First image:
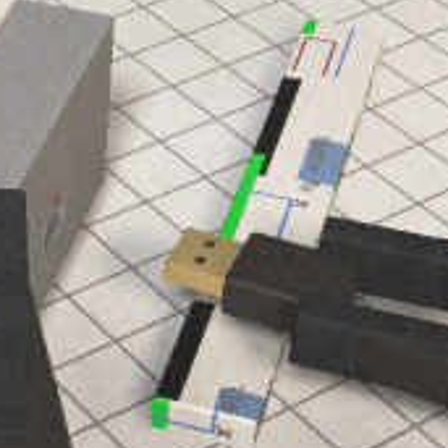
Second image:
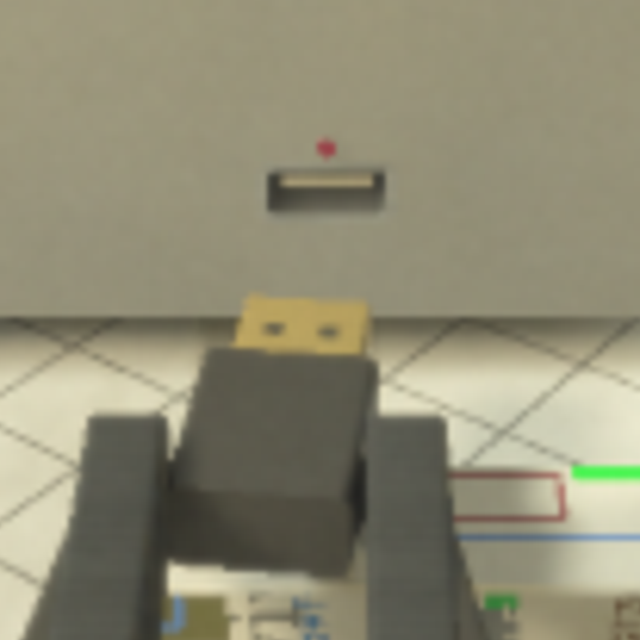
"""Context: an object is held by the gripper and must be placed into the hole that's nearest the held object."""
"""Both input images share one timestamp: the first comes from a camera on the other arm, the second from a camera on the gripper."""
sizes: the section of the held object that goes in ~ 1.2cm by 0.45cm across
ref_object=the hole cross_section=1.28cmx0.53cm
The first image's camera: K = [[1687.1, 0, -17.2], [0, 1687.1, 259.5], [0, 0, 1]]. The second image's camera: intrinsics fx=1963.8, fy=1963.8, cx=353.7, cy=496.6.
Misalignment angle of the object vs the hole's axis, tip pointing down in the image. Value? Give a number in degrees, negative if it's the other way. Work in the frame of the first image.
-4

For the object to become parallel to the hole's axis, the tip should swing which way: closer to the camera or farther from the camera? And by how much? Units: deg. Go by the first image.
Closer, 5°

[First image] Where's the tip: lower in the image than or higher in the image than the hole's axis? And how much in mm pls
Lower, 1.1 mm

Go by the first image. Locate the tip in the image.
[175, 253]

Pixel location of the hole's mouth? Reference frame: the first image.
[55, 220]

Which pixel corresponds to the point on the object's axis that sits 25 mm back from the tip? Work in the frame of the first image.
[303, 291]

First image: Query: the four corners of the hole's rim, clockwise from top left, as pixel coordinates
[65, 191], [64, 212], [44, 251], [45, 229]

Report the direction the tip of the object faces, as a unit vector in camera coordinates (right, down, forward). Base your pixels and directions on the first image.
[-0.90, -0.28, 0.33]

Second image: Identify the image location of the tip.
[309, 317]

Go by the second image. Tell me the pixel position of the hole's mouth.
[326, 192]

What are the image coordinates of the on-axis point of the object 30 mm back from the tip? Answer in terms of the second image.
[264, 509]

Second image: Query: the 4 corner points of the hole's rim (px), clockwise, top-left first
[266, 170], [386, 170], [386, 213], [267, 213]

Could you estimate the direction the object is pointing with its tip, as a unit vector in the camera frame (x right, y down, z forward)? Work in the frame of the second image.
[0.11, -0.62, 0.78]

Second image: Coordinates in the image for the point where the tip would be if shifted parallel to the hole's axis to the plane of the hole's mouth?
[313, 193]

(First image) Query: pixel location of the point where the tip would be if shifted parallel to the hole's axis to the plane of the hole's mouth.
[52, 226]
